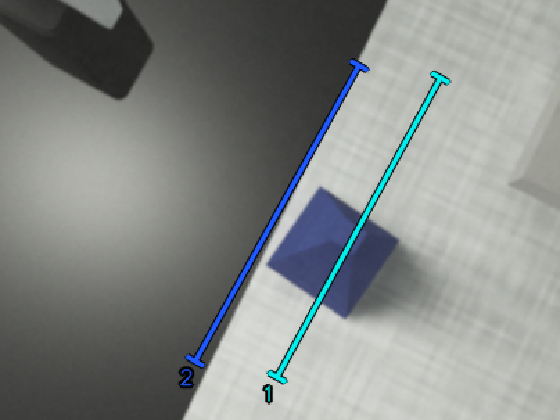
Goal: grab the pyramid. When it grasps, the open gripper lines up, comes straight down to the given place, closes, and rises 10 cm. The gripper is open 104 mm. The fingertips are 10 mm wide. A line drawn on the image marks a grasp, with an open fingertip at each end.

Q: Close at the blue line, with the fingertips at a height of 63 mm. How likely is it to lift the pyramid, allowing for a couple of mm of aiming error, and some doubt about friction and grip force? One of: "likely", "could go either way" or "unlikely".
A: unlikely
